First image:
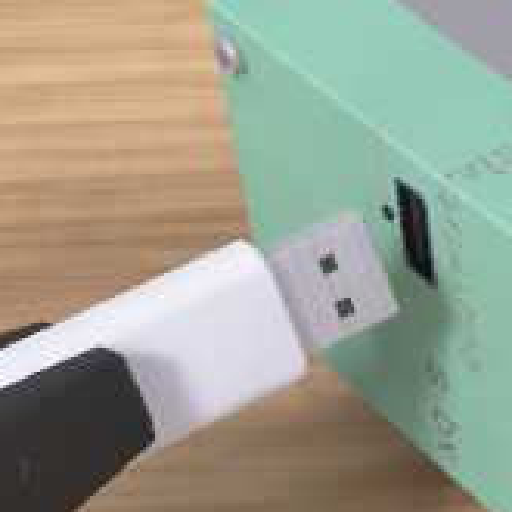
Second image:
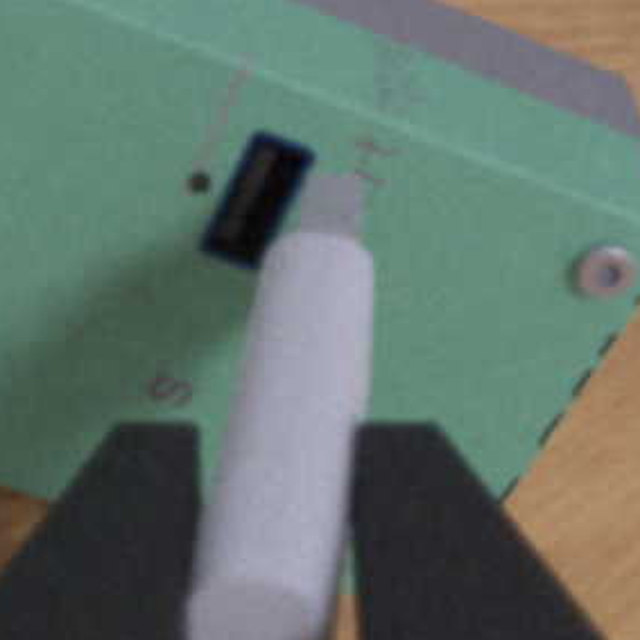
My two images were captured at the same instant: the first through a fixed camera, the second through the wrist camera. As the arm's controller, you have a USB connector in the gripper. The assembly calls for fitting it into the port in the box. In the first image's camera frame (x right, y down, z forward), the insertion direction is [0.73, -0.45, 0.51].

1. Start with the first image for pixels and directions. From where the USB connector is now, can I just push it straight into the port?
No. Tilt the USB connector's tail end 3° down in the image and 7° closer to the camera, pivoting on its tip. Turn it 23° clockwise, as seen from its tail end. Move the USB connector 6.7 mm farther from the camera. Then slide it straight in.
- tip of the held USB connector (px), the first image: (375, 259)
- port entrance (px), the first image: (416, 233)
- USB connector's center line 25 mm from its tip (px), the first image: (164, 360)
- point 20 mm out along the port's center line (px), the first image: (266, 313)
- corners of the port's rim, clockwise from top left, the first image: (398, 181), (423, 201), (433, 284), (409, 264)
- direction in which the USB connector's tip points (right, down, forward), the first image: [0.80, -0.42, 0.42]
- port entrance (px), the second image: (256, 202)
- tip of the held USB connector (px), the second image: (333, 236)
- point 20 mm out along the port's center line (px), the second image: (253, 337)
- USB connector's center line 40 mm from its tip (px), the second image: (271, 585)
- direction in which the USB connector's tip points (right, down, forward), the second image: [0.12, -0.56, 0.82]
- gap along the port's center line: 8.7 mm
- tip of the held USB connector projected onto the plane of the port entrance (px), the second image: (330, 182)
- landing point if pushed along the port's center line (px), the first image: (439, 225)
